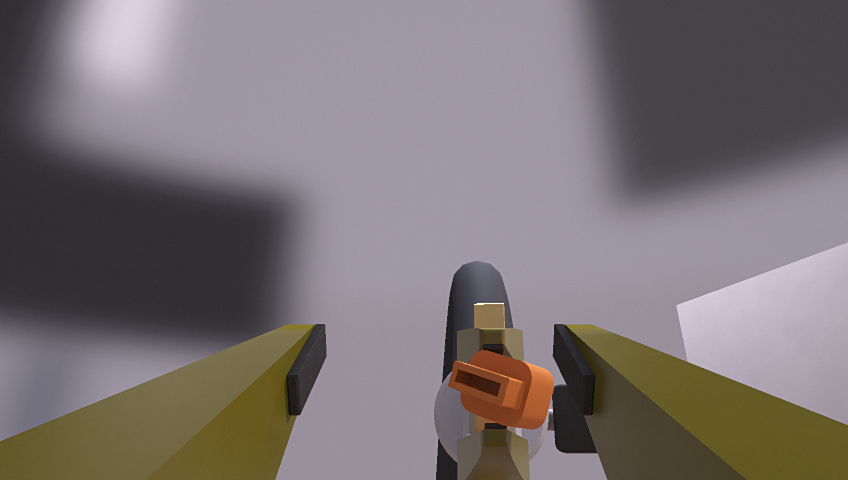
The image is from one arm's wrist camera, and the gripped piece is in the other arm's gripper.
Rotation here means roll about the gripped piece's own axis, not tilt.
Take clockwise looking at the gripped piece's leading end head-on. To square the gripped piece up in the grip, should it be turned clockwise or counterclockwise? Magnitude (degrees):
Counterclockwise, 20°
